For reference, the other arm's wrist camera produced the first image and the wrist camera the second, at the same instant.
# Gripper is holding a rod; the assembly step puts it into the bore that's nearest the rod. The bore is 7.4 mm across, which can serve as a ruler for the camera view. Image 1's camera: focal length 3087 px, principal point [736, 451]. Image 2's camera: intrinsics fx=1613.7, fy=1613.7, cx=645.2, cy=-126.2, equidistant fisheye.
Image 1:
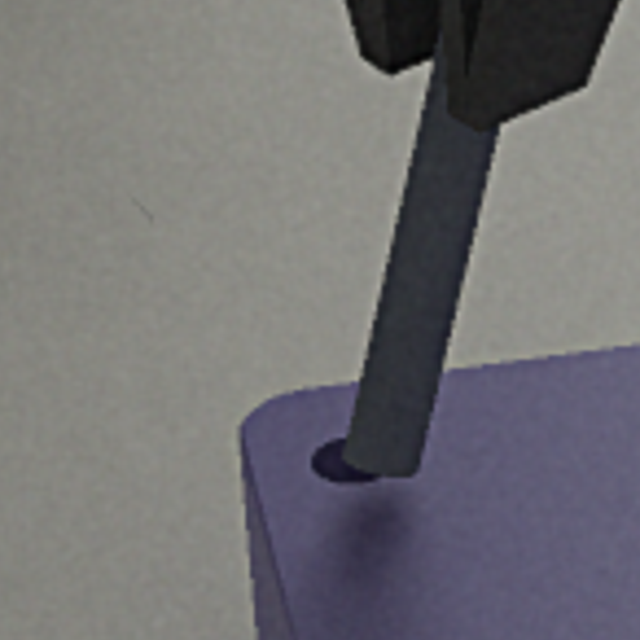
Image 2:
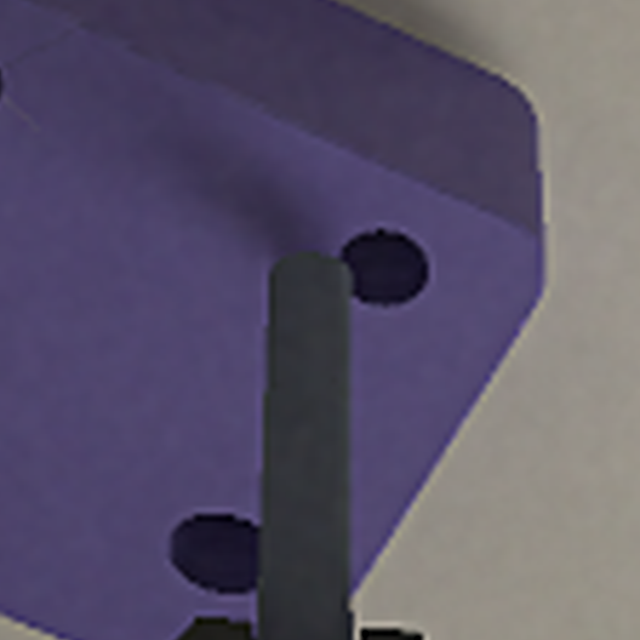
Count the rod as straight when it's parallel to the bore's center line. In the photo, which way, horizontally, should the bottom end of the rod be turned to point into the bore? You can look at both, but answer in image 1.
Right

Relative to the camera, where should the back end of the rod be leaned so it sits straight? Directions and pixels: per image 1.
Toward the camera

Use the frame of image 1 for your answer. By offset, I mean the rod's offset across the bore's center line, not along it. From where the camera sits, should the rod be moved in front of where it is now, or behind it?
behind

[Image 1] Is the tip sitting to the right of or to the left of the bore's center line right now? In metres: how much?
right, 0.0022 m

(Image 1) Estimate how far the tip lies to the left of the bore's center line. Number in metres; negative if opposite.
-0.0022
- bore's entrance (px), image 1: [354, 460]
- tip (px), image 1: [380, 463]
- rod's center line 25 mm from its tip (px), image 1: [447, 176]
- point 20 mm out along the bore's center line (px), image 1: [340, 255]
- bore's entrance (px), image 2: [382, 269]
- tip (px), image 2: [310, 276]
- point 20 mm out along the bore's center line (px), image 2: [367, 424]
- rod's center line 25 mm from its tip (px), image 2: [305, 565]
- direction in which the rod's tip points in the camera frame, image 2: [-0.11, -0.64, 0.76]
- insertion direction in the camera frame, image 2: [-0.08, -0.32, 0.94]
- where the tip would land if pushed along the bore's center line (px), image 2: [314, 256]
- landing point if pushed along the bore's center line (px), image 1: [382, 492]
